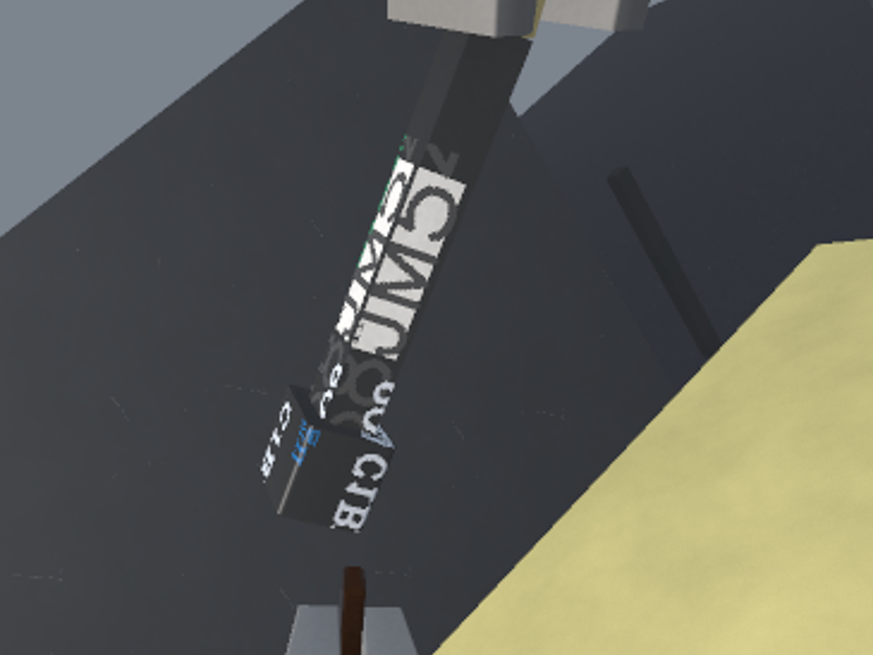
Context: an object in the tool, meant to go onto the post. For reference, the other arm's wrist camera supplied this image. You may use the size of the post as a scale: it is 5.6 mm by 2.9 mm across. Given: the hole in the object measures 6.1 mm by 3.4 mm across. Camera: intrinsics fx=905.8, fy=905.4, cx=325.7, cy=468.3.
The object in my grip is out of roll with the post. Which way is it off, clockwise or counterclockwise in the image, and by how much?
Counterclockwise, by 10°.
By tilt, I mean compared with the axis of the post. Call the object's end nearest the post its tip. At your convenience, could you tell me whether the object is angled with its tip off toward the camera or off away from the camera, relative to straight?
Toward
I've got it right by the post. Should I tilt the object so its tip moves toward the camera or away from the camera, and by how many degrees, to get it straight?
Tip away from the camera, 12°
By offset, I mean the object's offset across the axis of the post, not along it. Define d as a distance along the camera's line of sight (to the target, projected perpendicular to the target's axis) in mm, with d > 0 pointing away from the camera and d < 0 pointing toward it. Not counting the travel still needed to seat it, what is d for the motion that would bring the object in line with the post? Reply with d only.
2.3
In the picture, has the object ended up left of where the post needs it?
Yes
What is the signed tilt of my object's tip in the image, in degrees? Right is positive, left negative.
-17°
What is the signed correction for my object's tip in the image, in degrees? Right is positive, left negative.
17°
